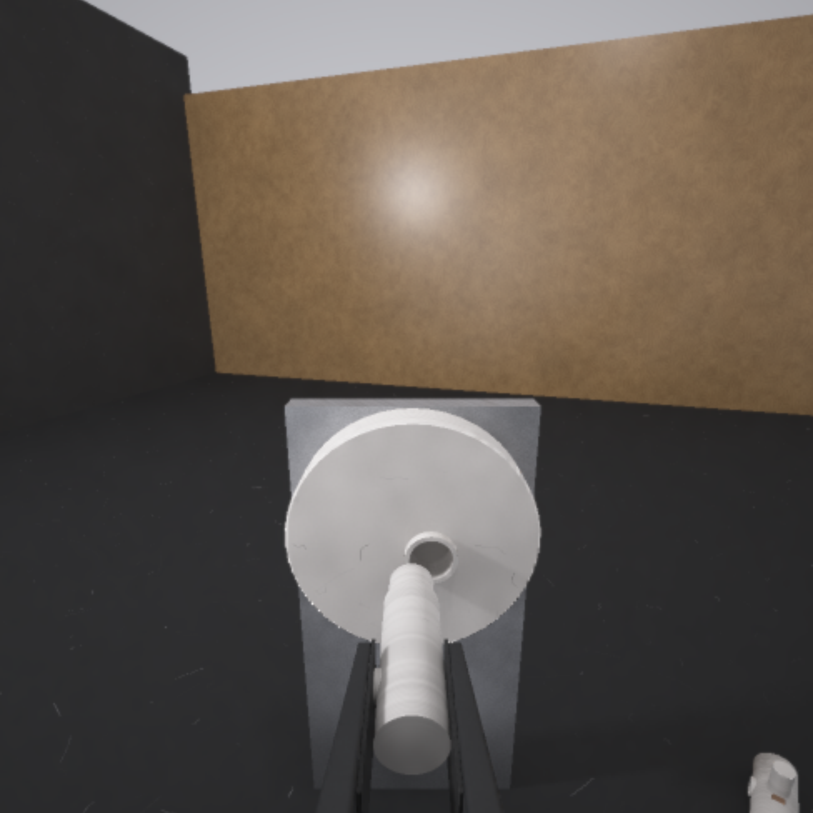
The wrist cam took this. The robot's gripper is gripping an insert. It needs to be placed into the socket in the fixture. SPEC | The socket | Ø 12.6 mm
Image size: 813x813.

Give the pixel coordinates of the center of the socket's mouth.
(431, 560)

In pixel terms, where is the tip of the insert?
(411, 581)

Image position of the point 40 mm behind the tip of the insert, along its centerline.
(411, 704)

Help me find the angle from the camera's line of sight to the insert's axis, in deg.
34.5 deg

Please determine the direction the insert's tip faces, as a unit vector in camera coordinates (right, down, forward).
[0.00, -0.30, 0.95]

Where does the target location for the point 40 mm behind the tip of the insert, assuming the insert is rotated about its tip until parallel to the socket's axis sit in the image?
(411, 704)

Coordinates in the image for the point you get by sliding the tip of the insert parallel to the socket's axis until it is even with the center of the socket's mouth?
(411, 564)

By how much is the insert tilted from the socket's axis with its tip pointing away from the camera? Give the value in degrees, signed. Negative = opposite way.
0.0

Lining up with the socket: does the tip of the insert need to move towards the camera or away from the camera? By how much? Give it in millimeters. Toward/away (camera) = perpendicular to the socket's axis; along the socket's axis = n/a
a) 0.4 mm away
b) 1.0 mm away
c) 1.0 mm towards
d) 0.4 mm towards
c

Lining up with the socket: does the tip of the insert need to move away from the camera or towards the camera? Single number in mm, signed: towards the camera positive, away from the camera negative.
1.0
